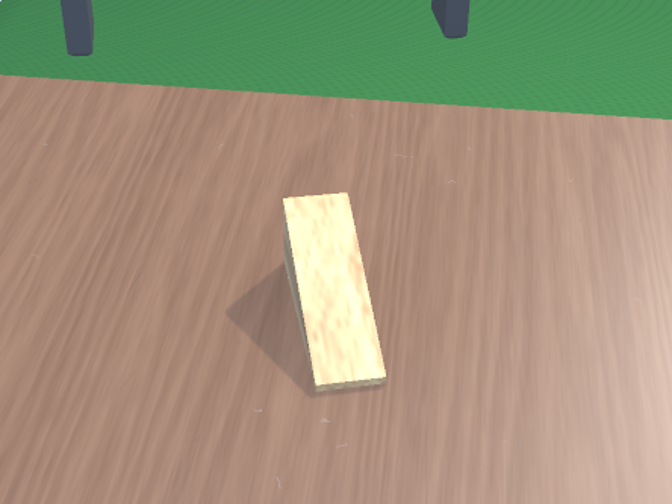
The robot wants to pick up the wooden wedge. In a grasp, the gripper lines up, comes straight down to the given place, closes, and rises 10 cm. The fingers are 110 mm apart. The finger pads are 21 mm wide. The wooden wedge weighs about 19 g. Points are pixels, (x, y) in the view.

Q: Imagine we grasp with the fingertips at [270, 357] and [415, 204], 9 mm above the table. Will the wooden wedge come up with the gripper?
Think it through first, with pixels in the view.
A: Way in: clear.
The fingers overlap it by 20 mm from their tips.
They meet a corner or a slope.
That's too steep for friction to hold.
Answer: No.
